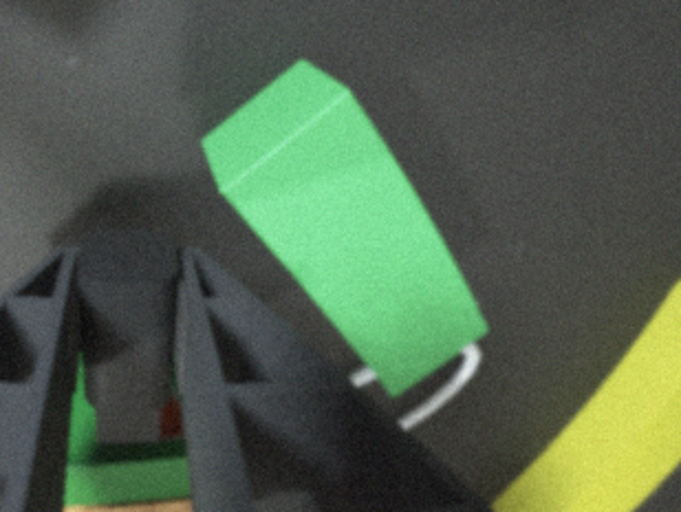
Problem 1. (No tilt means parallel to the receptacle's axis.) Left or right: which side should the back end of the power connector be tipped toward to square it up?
Left

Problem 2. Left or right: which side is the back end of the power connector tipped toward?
Right

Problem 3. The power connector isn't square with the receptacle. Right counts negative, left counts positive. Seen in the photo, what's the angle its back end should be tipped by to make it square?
9°

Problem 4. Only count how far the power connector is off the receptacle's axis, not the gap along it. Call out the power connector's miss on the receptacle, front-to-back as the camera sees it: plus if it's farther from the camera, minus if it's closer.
-1.9 mm

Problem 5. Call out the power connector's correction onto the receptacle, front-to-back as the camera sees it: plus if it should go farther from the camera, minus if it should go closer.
+1.9 mm

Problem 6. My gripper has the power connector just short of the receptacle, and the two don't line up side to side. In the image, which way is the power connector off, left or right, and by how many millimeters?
Left, 5.1 mm

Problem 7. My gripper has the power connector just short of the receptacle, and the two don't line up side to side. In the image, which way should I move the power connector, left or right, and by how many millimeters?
Right, 5.1 mm

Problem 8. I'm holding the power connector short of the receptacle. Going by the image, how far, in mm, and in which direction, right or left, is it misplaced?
5.1 mm, left
